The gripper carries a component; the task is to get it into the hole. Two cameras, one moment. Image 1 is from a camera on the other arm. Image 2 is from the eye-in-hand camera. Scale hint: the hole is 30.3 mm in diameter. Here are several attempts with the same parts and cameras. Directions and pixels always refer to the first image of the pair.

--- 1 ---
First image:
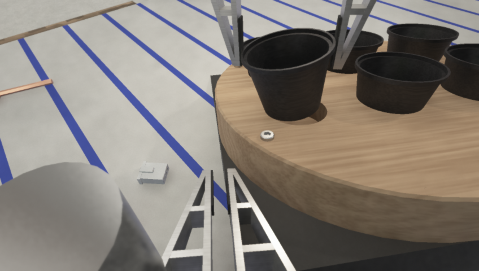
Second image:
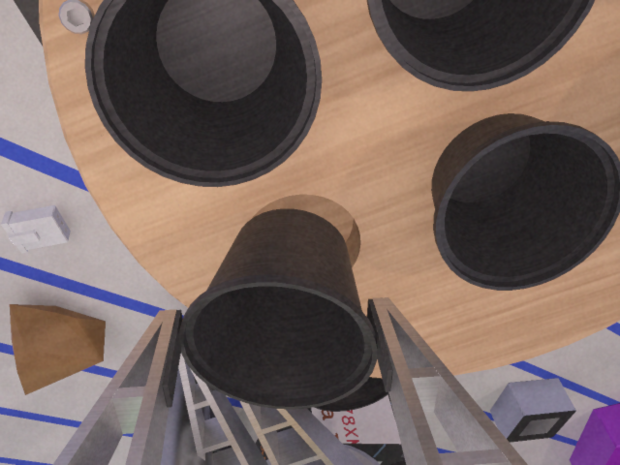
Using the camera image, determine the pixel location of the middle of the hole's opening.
(296, 109)

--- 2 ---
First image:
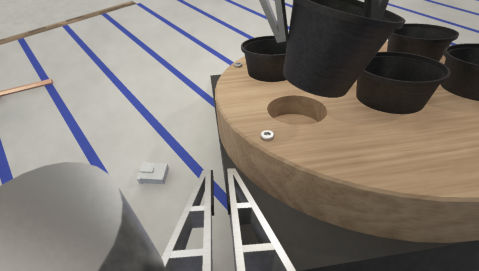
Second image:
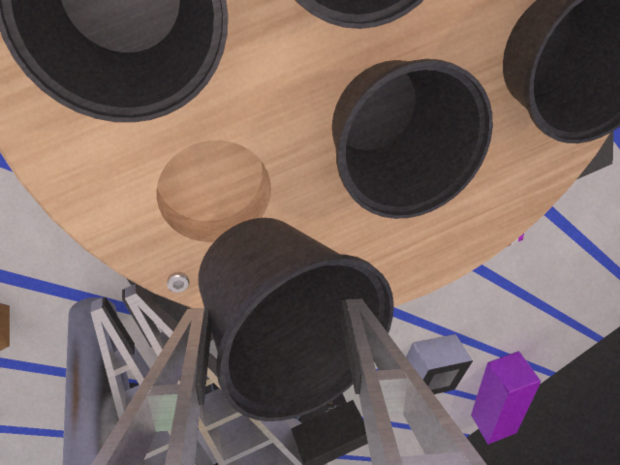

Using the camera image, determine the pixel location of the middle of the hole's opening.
(296, 109)

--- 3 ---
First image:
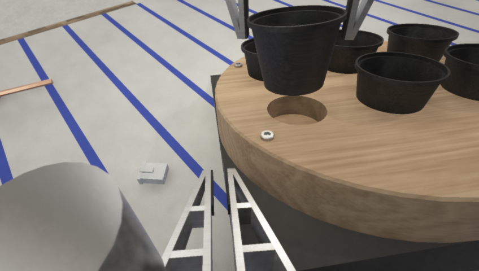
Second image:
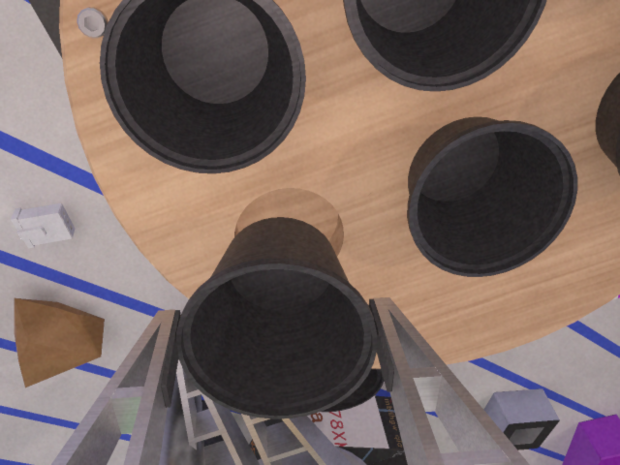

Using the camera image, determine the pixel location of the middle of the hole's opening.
(296, 109)

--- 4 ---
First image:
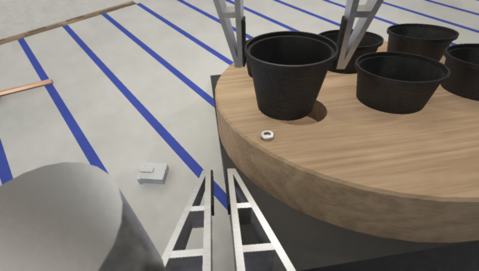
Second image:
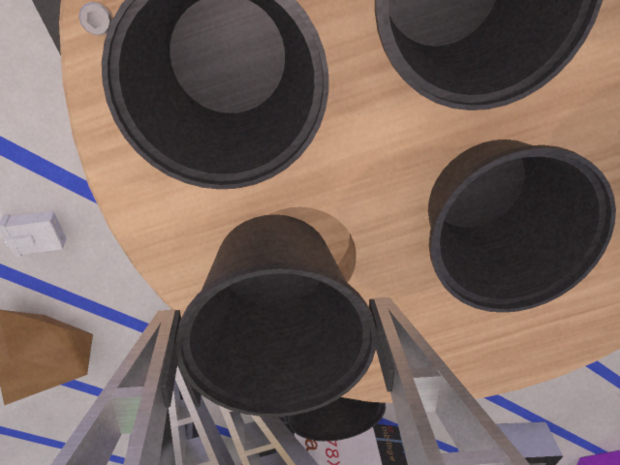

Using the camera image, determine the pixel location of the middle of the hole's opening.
(296, 109)
